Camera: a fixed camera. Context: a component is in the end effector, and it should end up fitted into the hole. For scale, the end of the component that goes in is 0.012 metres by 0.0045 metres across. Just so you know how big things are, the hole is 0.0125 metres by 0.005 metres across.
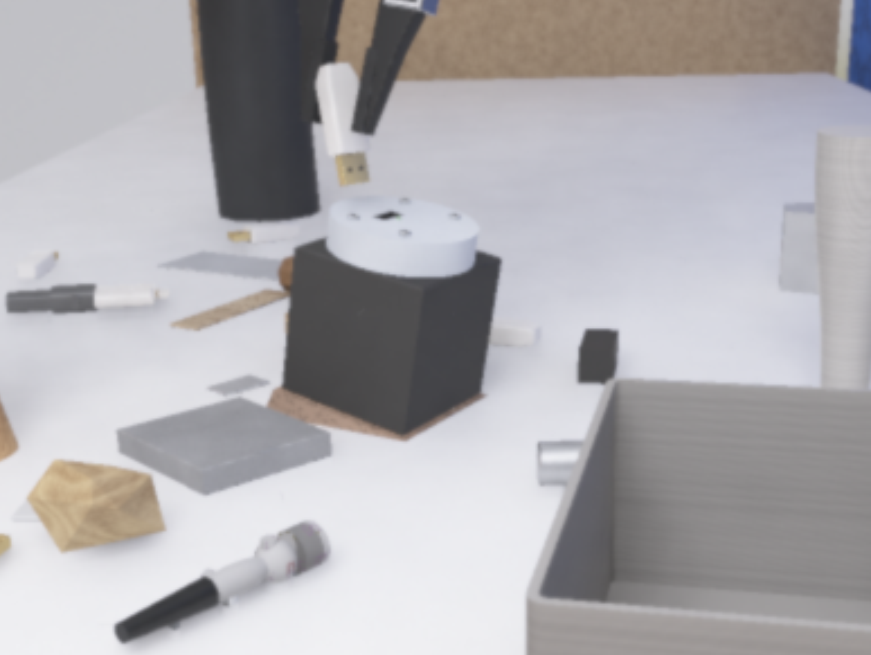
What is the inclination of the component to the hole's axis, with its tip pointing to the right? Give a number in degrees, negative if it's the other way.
17
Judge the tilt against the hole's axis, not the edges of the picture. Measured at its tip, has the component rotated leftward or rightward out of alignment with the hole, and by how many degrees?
Rightward, 17°
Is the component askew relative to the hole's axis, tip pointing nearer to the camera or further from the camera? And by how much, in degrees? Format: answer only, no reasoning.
nearer, 16°
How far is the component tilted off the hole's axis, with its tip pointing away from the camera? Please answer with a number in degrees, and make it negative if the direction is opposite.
-16
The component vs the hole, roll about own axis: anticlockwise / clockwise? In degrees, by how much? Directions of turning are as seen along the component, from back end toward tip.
Hard to tell from this view: somewhere between 43° clockwise and 8° clockwise. A closer look or another angle would help.
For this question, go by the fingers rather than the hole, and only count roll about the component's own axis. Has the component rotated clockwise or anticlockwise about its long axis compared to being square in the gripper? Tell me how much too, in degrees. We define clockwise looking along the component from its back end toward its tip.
Unclear from this view: probably between 53° clockwise and 18° clockwise. I'd look again from closer, or from another side.
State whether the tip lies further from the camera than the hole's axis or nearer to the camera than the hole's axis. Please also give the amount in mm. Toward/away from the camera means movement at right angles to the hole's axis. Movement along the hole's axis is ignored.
Unclear from this view: probably between 4 mm nearer and 10 mm further. A closer look or another angle would help.
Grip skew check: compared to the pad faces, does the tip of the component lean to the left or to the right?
right
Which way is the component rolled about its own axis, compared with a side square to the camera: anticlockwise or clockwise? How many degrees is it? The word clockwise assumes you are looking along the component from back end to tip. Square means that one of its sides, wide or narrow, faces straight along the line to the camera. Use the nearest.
Unclear from this view: somewhere between 10° anticlockwise and 45° anticlockwise. I'd look again from closer, or from another side.
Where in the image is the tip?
(355, 184)
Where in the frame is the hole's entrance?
(388, 215)
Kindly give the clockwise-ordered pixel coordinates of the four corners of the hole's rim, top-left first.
(374, 216), (391, 211), (401, 214), (384, 220)
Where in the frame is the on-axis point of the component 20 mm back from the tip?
(346, 133)
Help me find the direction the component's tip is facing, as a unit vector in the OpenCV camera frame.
[0.17, 0.97, 0.18]
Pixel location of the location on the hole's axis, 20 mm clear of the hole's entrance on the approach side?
(394, 166)
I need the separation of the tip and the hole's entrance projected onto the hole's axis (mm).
10 mm
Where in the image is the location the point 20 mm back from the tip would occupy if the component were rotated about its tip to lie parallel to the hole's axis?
(360, 134)
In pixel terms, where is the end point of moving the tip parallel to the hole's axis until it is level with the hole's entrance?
(352, 208)
